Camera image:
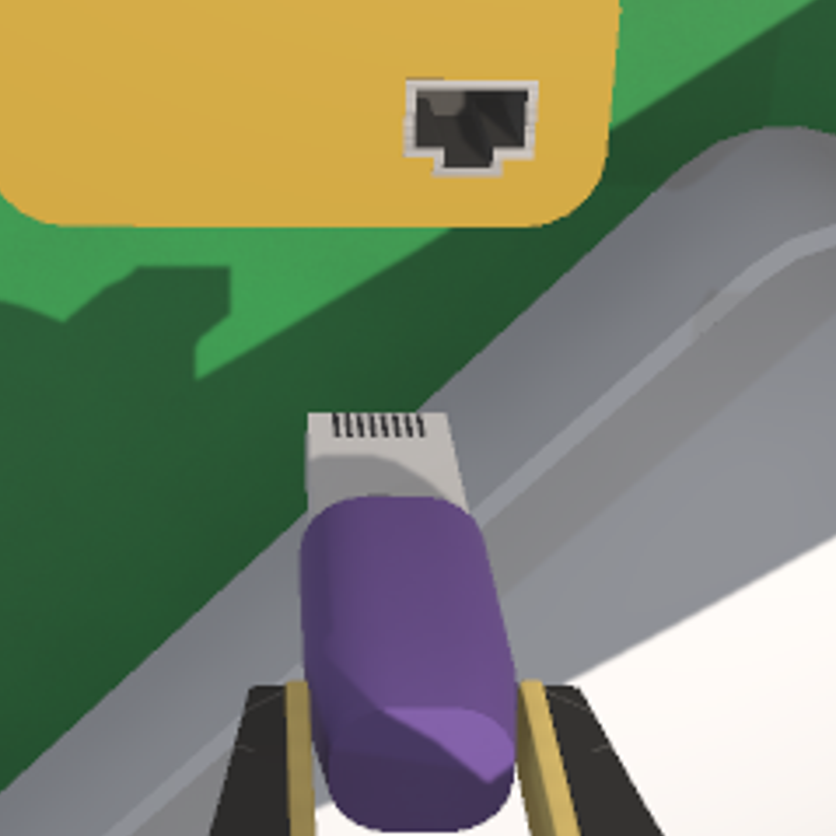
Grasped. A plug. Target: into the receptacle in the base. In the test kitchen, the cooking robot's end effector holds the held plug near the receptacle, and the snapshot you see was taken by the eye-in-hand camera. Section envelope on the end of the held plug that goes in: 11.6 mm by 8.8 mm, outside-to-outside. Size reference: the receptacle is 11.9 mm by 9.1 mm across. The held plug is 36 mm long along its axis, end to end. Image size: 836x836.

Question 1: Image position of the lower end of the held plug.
(375, 444)
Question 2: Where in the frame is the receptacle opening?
(470, 119)
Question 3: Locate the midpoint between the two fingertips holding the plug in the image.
(411, 715)
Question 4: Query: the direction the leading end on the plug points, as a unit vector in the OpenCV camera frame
[0.00, -0.33, 0.94]
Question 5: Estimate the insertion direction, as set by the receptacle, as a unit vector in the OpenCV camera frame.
[0.00, -0.35, 0.94]
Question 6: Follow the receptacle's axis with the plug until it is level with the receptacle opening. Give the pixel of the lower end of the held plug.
(345, 229)
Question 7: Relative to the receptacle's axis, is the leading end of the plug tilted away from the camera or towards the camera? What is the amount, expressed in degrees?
Away, 1 degree
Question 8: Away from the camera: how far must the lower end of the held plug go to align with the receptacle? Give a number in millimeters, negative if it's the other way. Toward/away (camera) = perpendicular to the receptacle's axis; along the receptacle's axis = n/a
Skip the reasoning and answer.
-9.4
